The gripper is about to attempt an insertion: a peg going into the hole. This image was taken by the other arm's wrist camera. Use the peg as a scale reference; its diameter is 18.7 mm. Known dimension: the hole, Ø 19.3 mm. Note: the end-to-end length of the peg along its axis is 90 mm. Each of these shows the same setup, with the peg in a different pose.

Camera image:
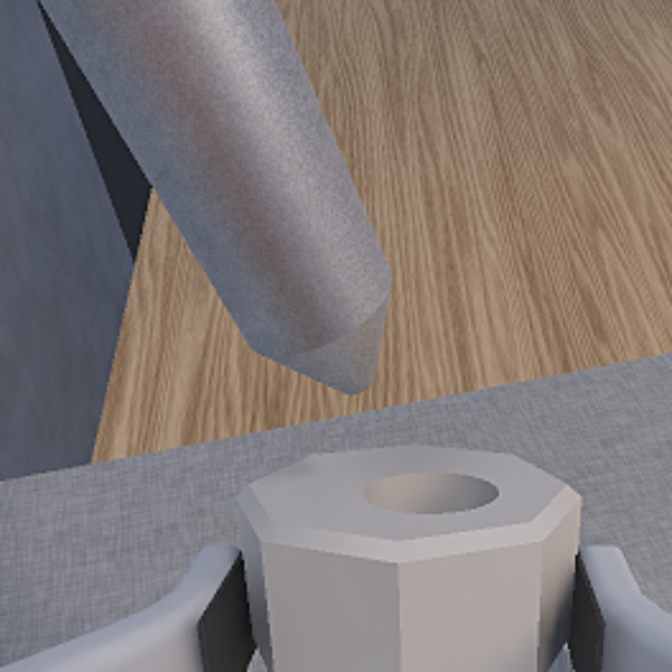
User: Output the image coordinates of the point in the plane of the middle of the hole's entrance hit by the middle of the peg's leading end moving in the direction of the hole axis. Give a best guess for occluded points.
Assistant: (364, 504)

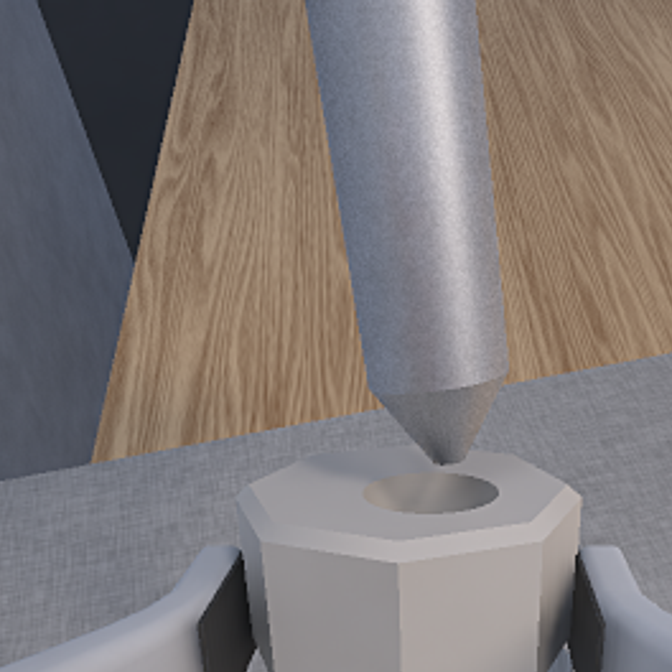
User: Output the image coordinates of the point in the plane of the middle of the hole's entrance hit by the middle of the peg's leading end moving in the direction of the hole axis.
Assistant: (449, 493)

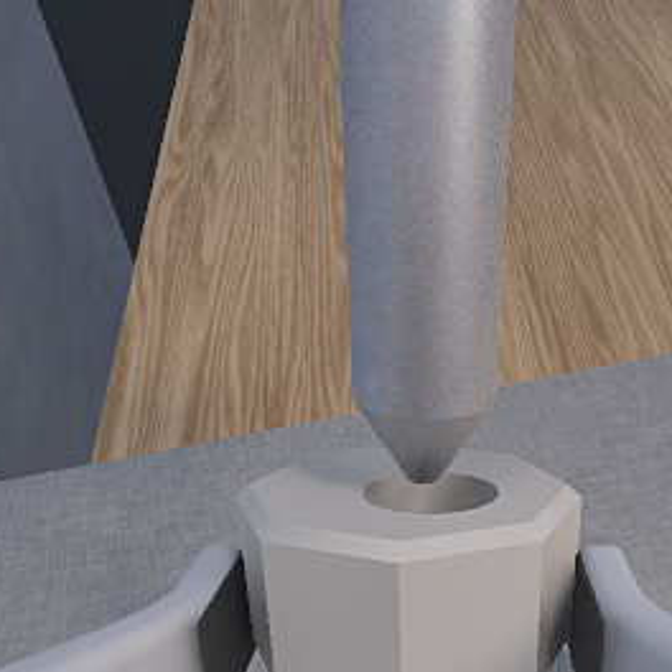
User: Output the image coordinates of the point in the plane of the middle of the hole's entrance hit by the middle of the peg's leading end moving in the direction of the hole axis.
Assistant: (423, 495)
